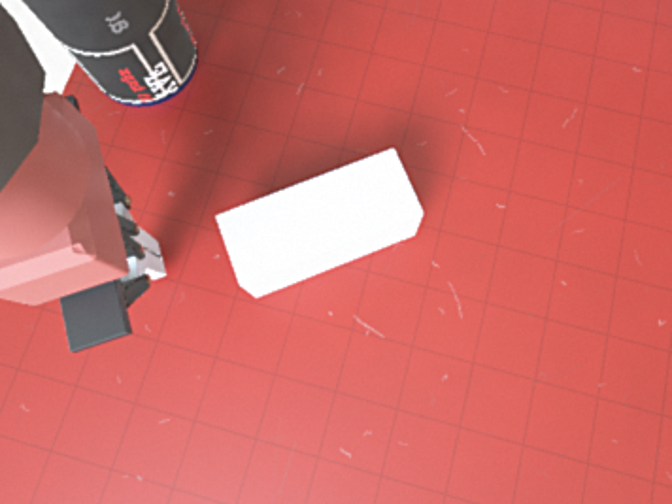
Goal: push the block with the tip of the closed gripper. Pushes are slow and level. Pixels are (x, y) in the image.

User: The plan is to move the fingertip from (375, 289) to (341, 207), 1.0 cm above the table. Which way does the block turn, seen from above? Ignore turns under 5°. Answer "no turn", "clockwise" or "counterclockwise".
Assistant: counterclockwise
